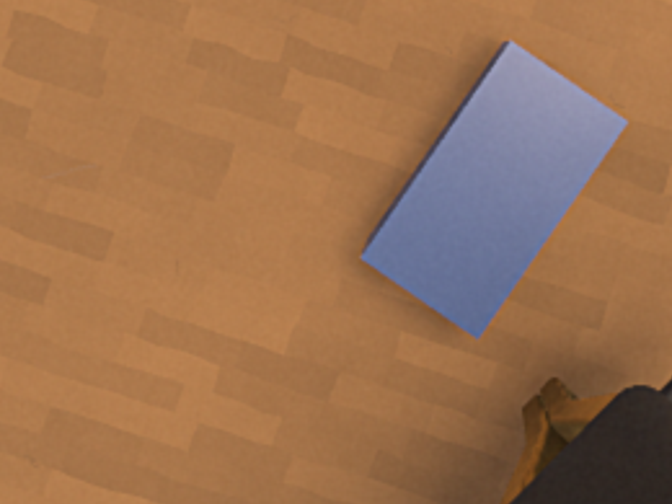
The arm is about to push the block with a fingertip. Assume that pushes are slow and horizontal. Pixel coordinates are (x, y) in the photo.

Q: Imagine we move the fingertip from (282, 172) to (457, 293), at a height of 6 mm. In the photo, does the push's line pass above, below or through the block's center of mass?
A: Below it

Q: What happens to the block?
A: It slides, and turns counterclockwise by about 45° (seen from above).
